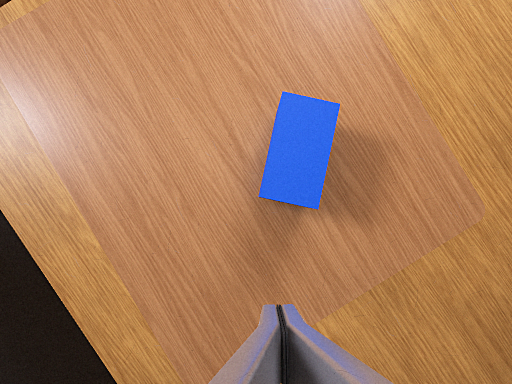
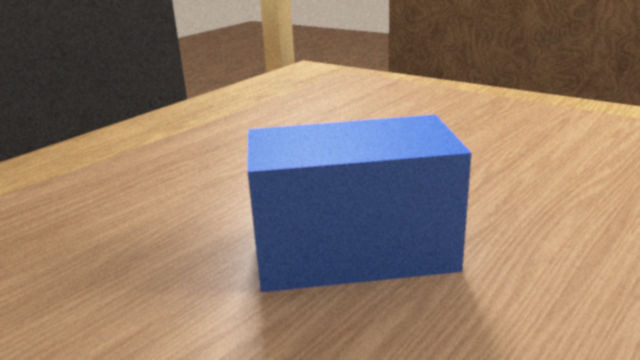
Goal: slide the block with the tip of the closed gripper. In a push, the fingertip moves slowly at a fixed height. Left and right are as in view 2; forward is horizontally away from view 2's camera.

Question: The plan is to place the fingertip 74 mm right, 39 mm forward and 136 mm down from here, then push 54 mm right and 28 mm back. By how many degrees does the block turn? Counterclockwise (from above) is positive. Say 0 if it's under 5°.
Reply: -17
